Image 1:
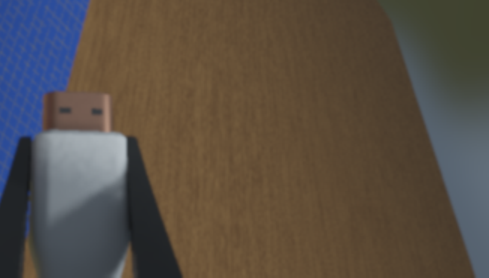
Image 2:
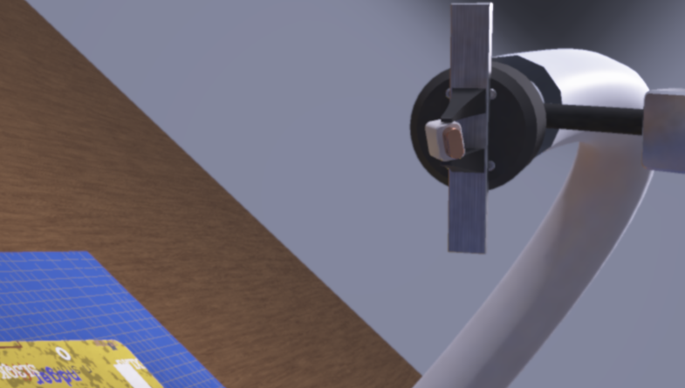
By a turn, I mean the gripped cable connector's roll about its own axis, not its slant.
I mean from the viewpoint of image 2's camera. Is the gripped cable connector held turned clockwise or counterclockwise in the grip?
Counterclockwise
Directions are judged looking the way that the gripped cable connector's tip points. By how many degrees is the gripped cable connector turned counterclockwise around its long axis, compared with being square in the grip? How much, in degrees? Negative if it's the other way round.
-11
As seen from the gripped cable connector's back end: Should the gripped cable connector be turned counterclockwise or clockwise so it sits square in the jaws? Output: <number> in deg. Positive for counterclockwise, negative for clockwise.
11
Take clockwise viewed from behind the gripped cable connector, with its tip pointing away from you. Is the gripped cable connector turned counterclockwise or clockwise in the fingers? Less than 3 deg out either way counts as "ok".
Clockwise
